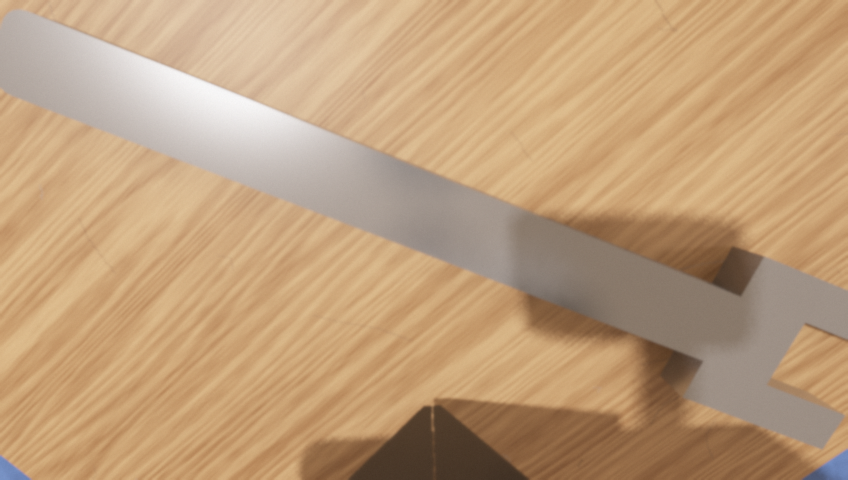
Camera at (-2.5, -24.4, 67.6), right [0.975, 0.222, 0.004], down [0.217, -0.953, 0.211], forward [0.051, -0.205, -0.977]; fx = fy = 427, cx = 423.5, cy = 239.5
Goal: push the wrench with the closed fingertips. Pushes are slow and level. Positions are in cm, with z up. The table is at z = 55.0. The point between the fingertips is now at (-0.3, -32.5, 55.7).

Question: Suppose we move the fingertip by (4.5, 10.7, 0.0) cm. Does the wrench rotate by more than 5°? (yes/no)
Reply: yes

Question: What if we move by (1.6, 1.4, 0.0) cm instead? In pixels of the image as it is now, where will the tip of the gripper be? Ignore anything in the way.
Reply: (493, 389)
